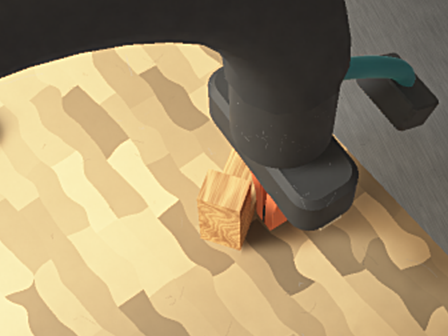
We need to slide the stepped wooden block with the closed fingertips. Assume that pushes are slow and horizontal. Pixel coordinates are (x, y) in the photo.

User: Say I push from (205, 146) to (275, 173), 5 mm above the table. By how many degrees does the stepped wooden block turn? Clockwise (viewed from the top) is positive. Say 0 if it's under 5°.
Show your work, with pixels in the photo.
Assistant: In the photo, it goes mostly right.
The center of mass is at (232, 198). Projected to the push's height, it's at (232, 210).
The push's line passes above the center of mass.
Pushing right, above the center of mass, turns it clockwise.
Answer: 48
